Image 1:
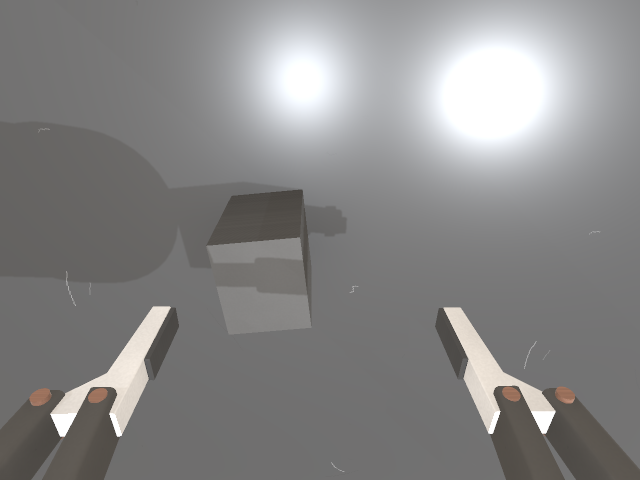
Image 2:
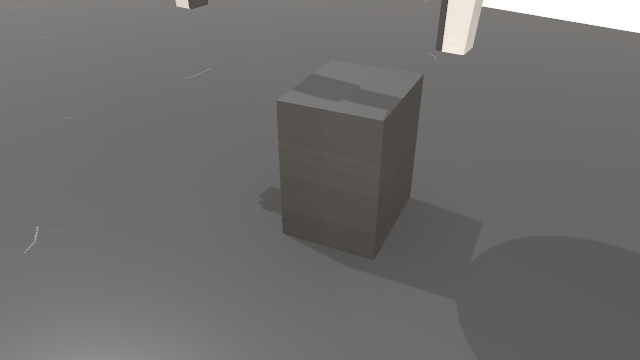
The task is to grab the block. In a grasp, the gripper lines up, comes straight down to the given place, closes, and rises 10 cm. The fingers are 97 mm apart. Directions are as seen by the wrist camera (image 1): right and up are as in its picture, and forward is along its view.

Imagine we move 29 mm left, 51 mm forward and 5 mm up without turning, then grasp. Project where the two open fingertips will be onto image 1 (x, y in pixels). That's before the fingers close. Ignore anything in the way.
(158, 286) and (350, 287)

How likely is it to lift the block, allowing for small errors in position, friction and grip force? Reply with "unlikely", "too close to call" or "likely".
likely
